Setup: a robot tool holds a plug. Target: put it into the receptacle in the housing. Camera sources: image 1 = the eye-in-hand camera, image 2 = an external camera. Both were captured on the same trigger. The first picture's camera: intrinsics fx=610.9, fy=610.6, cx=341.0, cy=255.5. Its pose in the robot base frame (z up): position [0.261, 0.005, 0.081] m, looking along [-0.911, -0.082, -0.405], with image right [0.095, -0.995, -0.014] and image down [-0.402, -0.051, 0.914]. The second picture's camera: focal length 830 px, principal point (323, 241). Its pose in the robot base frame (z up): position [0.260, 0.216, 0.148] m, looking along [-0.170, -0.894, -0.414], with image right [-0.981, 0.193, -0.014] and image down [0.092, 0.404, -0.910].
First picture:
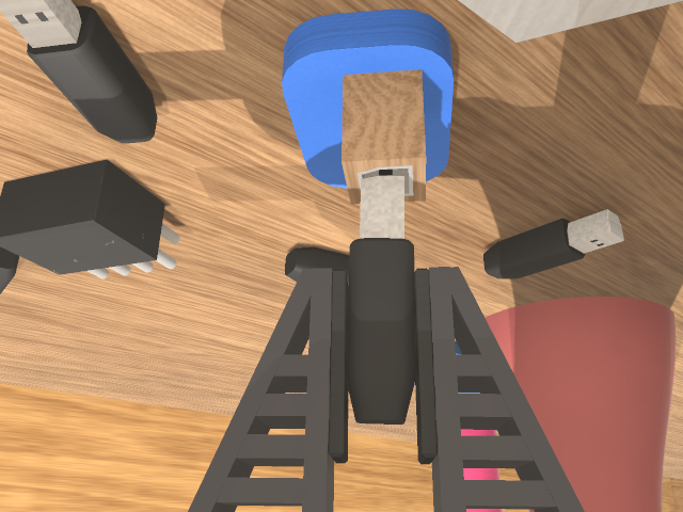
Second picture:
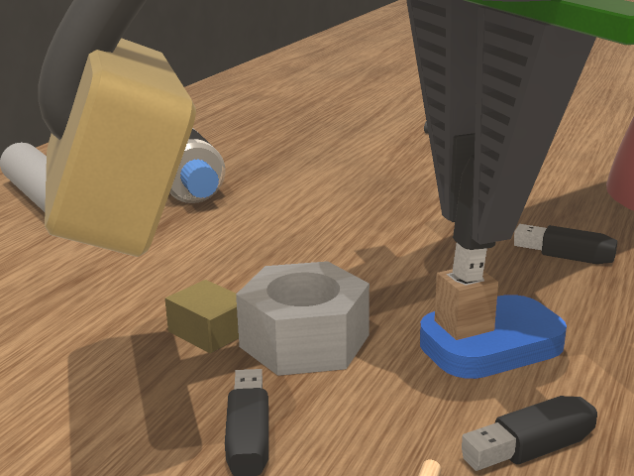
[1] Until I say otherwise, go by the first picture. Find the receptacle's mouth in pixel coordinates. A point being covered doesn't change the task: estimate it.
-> (385, 182)
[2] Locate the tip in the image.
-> (382, 185)
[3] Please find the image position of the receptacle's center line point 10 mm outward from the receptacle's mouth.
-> (386, 234)
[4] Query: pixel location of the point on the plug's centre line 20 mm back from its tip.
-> (381, 295)
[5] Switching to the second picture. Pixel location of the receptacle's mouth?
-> (467, 277)
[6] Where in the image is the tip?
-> (468, 276)
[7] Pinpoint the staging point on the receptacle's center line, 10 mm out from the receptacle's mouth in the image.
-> (469, 248)
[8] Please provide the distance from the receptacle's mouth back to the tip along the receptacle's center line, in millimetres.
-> 0.5
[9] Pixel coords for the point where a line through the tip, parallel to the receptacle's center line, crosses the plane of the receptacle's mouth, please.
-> (468, 277)
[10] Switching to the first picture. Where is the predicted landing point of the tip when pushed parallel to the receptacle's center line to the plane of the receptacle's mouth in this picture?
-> (382, 182)
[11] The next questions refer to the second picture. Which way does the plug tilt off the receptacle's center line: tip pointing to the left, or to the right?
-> left
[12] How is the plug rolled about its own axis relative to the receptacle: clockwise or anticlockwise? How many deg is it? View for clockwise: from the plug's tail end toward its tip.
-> 3.3° clockwise
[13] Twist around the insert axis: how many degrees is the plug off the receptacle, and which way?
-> 3.3°, clockwise
